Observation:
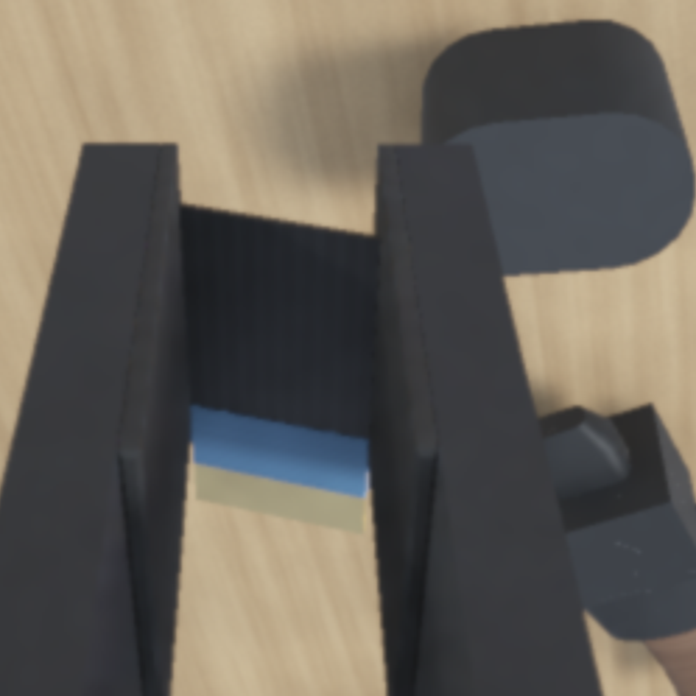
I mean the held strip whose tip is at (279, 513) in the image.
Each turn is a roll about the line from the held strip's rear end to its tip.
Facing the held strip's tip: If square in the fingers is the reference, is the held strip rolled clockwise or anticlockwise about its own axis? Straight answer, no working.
anticlockwise
